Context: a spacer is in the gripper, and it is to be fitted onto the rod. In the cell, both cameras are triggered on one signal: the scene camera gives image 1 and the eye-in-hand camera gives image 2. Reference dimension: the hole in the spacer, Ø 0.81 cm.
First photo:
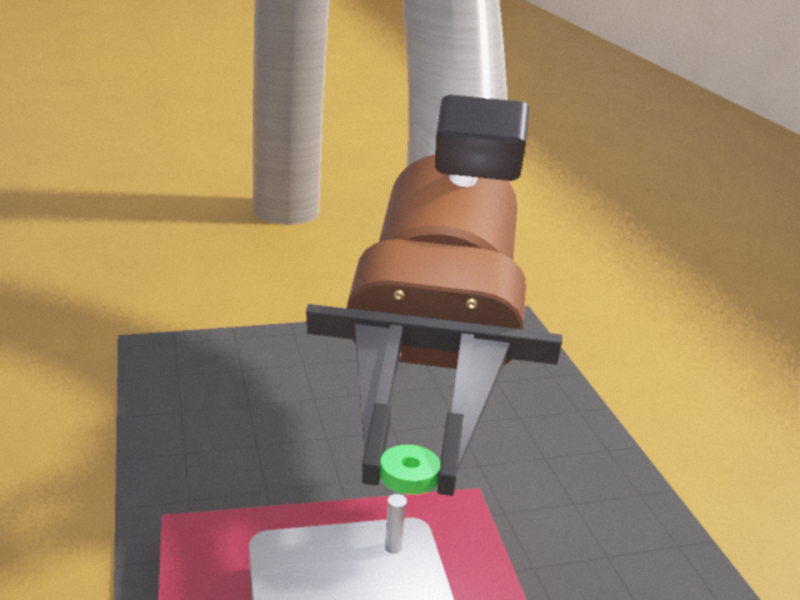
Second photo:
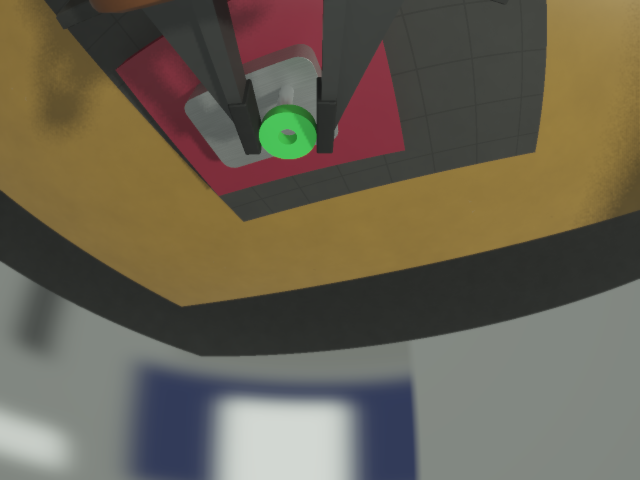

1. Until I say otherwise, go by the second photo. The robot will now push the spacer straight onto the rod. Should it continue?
No. Swing the spacer's tail end 3° away from the camera, pivoting on its leading end. Move the spacer 3.5 mm left and 3.0 mm away from the camera. Then push it straight on.
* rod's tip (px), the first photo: (397, 500)
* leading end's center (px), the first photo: (409, 476)
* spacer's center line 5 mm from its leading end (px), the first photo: (410, 466)
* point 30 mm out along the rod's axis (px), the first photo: (402, 442)
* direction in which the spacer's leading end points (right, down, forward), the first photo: [-0.07, 0.90, 0.43]
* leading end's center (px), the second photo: (288, 127)
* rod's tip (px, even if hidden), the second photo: (282, 117)
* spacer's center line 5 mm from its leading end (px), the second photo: (287, 134)
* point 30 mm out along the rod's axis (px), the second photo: (276, 159)
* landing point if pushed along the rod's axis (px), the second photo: (290, 113)
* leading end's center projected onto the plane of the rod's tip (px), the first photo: (407, 498)

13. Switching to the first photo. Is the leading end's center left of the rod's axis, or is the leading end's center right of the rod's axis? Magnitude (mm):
right, 4.2 mm

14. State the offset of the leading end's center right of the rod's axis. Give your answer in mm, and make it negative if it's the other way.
4.2
